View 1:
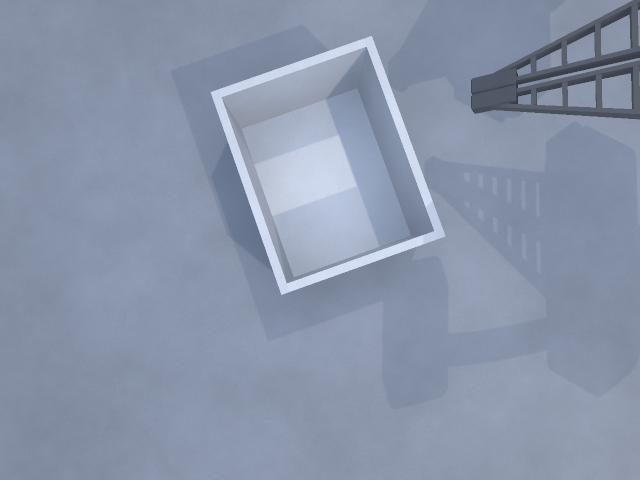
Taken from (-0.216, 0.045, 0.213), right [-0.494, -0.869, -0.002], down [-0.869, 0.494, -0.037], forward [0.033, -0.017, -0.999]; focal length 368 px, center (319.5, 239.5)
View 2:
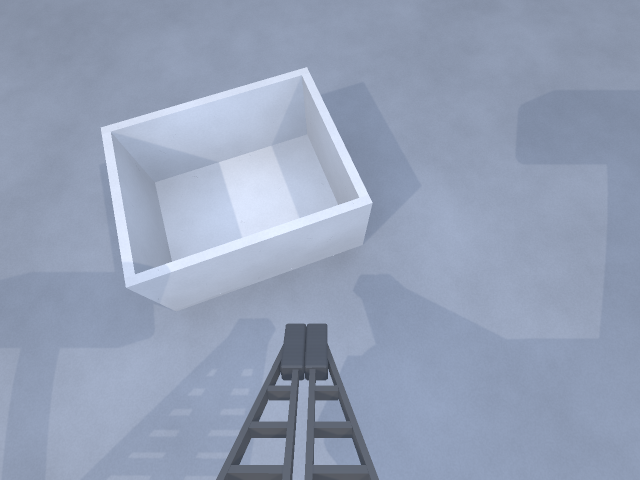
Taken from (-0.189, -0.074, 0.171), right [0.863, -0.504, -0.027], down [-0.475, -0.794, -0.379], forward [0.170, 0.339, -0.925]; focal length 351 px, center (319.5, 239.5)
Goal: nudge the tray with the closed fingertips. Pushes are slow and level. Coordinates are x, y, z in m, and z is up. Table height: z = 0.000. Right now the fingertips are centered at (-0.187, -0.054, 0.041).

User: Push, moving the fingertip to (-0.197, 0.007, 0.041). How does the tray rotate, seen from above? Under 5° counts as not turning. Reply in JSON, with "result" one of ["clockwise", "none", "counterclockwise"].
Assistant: {"result": "clockwise"}
